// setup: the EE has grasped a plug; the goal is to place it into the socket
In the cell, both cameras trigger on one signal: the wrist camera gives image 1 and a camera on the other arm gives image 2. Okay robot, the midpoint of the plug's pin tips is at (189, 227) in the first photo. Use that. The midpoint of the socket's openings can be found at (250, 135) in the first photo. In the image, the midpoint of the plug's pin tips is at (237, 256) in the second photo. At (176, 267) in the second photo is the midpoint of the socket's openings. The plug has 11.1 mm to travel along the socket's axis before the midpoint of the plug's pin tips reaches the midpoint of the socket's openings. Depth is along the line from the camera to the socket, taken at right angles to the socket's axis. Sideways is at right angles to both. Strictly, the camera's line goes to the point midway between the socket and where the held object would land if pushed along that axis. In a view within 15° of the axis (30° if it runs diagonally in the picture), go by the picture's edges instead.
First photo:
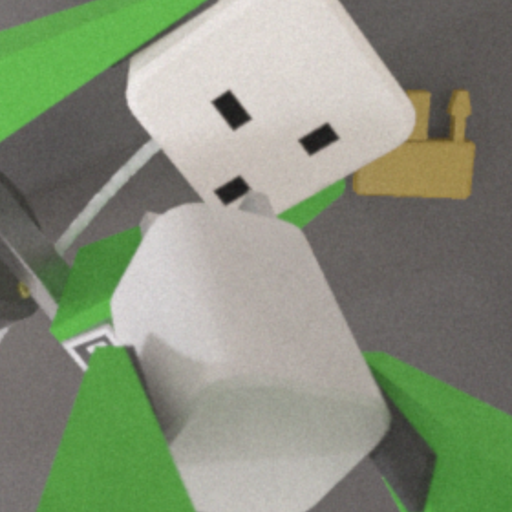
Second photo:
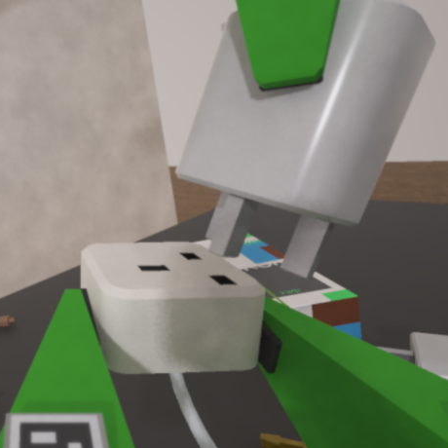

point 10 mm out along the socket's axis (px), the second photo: (178, 237)
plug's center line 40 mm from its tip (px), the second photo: (293, 107)
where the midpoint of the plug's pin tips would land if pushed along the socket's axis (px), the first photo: (187, 205)
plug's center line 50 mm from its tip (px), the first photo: (244, 411)
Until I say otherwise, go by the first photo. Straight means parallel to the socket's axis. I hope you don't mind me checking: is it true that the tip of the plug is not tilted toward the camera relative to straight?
No
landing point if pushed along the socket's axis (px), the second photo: (233, 295)
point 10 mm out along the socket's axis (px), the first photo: (255, 151)
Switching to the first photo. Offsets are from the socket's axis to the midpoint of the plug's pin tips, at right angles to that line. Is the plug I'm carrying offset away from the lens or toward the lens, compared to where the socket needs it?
It's offset away from the lens.
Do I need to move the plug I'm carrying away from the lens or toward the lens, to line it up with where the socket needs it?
I need to move it toward the lens.
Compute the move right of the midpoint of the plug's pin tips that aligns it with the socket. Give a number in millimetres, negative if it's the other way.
17
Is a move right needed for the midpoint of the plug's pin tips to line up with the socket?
yes
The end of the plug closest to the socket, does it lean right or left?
It leans left.
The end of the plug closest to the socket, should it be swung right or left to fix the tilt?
It should be swung right.
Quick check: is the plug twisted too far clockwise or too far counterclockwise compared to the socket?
counterclockwise
